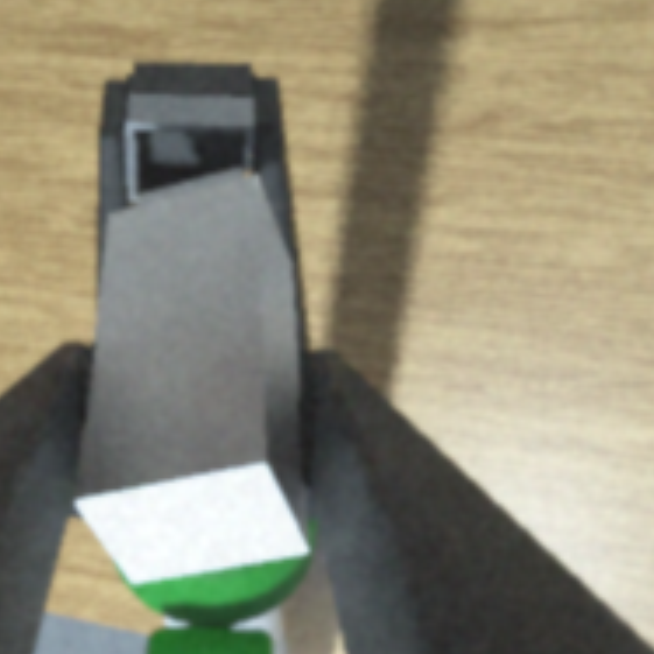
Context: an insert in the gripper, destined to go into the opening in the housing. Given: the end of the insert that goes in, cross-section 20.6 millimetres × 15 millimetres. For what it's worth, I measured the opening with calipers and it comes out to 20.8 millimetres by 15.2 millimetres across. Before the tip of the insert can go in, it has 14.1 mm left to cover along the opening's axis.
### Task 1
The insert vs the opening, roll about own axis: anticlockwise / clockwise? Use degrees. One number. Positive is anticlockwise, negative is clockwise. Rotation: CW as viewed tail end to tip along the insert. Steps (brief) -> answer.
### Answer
Across its tip, its midline runs from (155, 222) to (251, 197)
Matched to the opening, that would run from (152, 208) to (253, 211)
So it's rolled about 20° anticlockwise
=> 20
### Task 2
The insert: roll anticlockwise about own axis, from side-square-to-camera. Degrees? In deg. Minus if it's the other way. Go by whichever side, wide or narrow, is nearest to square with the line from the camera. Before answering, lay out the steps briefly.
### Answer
Across its tip, its midline runs from (155, 222) to (251, 197)
Square to the camera, that would run from (152, 208) to (253, 211)
So it's rolled about 20° anticlockwise
=> 20
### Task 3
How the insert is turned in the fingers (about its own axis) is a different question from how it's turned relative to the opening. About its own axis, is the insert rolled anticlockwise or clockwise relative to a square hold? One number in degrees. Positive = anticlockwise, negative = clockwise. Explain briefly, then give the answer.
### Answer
Across its tip, its midline runs from (155, 222) to (251, 197)
Square in the fingers, that would run from (152, 208) to (253, 211)
So it's rolled about 20° anticlockwise
=> 20
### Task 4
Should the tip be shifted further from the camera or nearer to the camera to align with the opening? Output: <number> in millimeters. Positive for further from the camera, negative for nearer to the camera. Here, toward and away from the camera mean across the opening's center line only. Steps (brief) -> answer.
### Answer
Tip at (203, 209), opening at (189, 165)
Gap along the axis ≈ 14.1 mm
Pushed straight in, it lands at (204, 165)
Its miss has a component of 0.1 px further from the camera
Scale that way ≈ 4.07 px/mm
Offset = 0.1 / 4.07 = 0.0 mm
=> 0.0
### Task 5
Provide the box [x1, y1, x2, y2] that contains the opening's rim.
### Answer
[136, 131, 242, 196]
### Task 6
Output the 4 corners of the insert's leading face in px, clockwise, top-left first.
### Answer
(142, 194), (240, 168), (262, 224), (168, 248)
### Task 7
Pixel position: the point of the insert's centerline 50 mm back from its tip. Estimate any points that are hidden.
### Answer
(197, 405)
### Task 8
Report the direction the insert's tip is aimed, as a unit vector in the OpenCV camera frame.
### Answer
[0.02, -0.73, 0.69]
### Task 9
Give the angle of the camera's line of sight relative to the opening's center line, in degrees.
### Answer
36 deg
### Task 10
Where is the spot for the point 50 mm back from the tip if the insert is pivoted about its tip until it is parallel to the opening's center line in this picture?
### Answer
(197, 405)
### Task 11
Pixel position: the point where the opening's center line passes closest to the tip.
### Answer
(187, 209)
